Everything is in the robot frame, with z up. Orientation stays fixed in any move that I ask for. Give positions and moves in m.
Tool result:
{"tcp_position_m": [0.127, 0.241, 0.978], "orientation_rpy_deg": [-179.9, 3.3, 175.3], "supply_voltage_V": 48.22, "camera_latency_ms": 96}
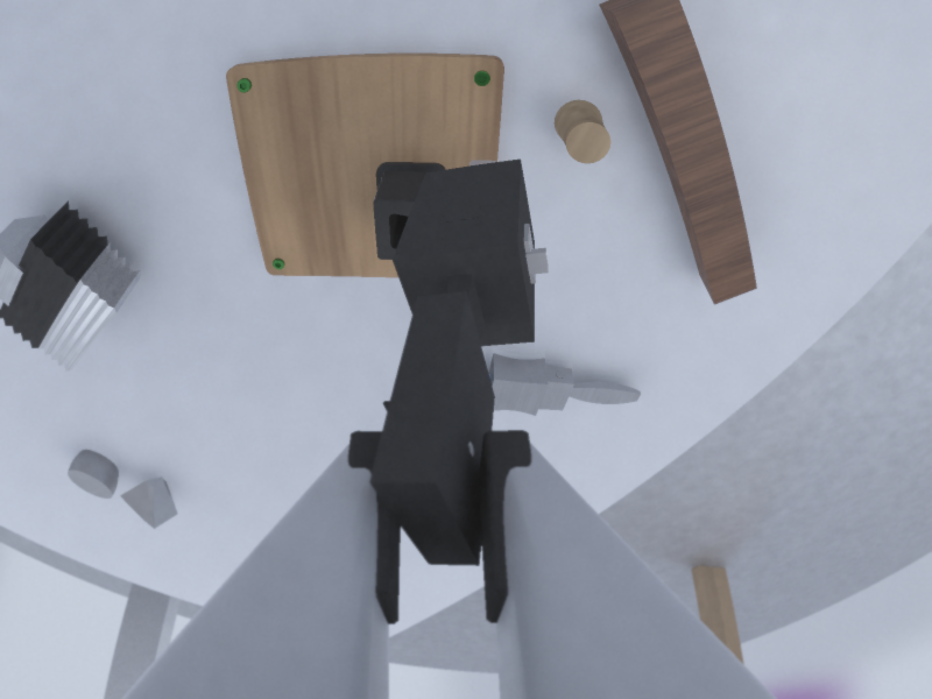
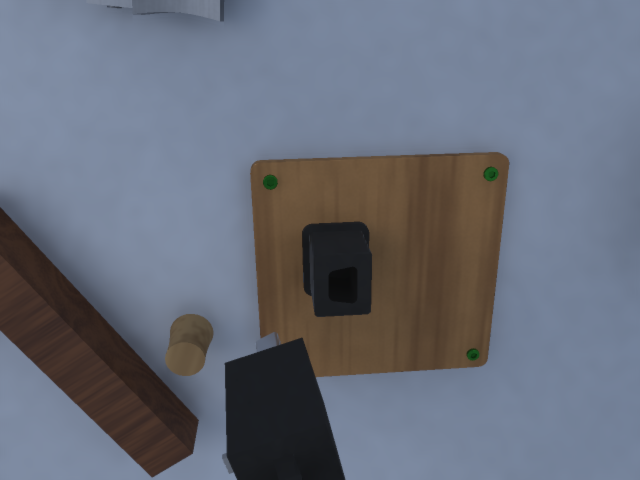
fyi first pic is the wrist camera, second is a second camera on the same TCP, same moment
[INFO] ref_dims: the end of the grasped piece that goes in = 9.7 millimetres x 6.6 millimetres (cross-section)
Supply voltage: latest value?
48.22 V
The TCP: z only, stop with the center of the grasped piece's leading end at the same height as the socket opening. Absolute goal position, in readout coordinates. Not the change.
[0.127, 0.241, 0.977]
